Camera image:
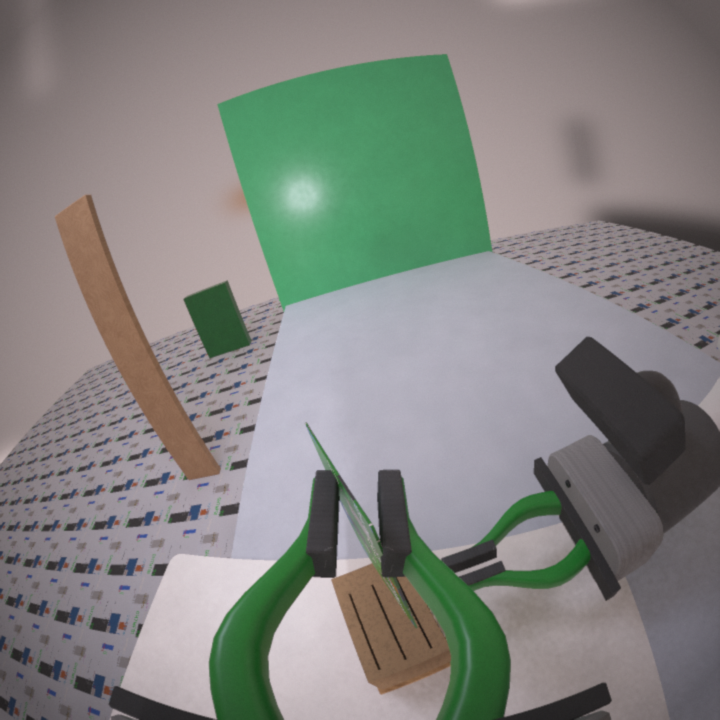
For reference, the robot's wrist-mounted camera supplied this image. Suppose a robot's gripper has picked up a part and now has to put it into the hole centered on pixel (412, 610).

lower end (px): [387, 585]
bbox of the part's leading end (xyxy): [363, 548, 416, 626]
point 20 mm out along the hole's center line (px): [406, 598]
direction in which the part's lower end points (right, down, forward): [0.25, 0.86, 0.44]
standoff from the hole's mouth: 45 mm
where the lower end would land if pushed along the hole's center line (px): [402, 614]

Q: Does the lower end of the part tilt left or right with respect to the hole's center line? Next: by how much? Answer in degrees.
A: left, 1 deg

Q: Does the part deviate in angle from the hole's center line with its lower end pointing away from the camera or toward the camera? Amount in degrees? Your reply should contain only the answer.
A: 0 deg

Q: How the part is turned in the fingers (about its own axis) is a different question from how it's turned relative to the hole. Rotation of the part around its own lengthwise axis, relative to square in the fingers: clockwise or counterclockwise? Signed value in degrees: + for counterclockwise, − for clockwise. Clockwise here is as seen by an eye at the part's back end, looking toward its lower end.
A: +25

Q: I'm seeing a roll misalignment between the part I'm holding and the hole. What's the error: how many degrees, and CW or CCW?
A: 7° CCW

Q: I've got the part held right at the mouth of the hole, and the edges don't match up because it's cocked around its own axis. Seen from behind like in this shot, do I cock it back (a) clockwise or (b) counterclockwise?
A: a
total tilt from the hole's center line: 1 deg
